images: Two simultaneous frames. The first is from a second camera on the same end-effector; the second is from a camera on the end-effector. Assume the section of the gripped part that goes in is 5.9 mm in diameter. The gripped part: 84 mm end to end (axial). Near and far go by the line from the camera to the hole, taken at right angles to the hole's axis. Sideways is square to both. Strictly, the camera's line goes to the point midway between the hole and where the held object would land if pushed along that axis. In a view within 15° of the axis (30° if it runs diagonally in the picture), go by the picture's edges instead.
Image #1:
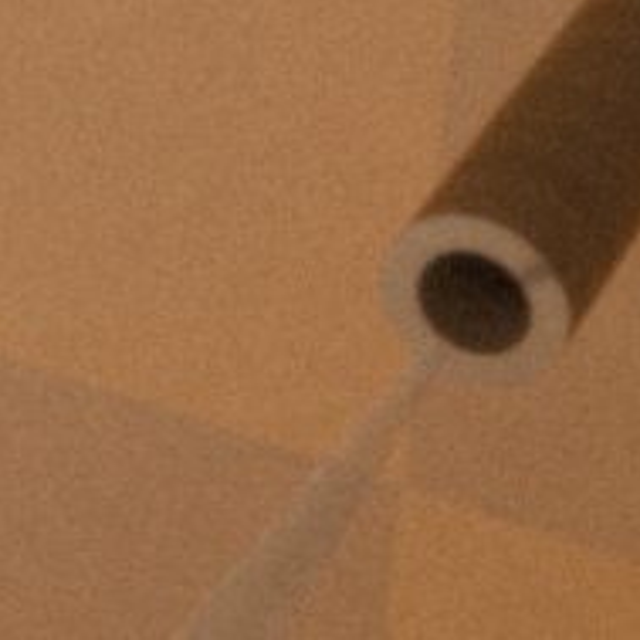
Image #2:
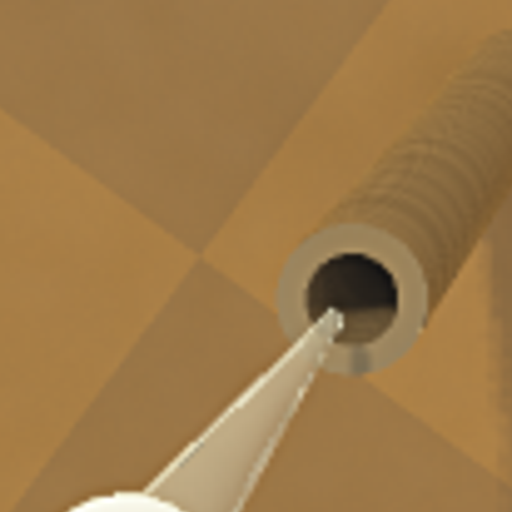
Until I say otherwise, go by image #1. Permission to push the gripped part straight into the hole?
Yes. It's lined up and straight, so guide it straight in.
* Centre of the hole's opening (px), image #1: (473, 303)
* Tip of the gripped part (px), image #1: (434, 354)
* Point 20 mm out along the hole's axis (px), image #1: (301, 544)
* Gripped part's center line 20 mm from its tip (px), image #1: (250, 609)
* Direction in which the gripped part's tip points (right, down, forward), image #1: [0.27, -0.40, 0.88]
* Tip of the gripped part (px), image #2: (335, 318)
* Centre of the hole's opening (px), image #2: (352, 299)
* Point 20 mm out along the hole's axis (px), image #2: (270, 407)
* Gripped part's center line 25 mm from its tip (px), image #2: (222, 466)
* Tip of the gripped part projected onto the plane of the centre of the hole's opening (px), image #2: (352, 296)
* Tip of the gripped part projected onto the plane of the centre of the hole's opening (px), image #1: (470, 304)
